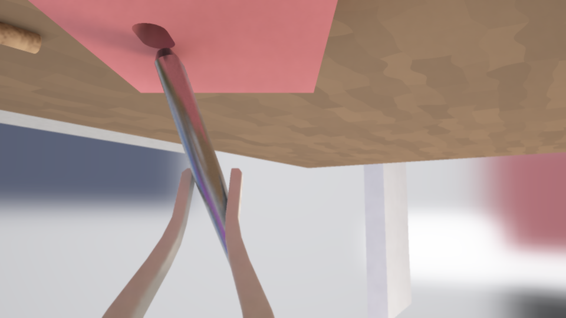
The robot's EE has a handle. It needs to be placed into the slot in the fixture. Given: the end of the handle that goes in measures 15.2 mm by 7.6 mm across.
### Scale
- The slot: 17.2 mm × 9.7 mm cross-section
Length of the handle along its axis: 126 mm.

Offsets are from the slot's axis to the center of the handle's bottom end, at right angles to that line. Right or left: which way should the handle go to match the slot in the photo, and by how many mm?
Left, 4 mm

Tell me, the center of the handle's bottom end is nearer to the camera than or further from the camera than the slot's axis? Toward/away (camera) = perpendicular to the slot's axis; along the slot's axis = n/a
Further

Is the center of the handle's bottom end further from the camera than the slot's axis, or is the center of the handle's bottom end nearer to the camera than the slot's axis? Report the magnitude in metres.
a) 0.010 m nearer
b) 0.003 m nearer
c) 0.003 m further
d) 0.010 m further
d

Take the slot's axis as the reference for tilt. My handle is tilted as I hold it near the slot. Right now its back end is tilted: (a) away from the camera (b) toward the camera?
b

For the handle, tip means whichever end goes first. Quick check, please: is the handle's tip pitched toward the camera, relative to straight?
No

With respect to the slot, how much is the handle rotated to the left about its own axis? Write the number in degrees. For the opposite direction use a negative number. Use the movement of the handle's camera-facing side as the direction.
0

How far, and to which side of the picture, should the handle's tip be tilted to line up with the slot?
19° to the right

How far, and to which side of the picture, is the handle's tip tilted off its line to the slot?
19° to the left
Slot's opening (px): [154, 36]
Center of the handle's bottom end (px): [166, 54]
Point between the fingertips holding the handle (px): [213, 171]
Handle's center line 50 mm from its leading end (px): [217, 201]
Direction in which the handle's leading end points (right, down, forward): [-0.35, -0.93, 0.13]
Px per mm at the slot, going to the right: 3.6
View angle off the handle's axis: 63 degrees

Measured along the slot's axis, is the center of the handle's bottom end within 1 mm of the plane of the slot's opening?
Yes
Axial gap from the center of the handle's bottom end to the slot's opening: 0.001 m
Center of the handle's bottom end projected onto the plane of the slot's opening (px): [166, 51]
